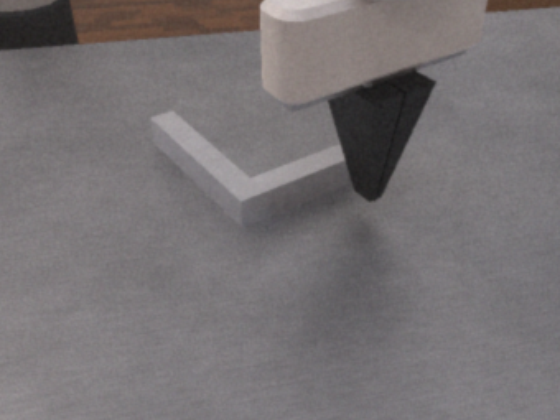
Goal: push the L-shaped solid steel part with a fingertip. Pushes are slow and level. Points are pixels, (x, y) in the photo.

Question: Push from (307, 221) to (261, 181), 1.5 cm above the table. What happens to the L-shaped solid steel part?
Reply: It slides along with almost no turn.
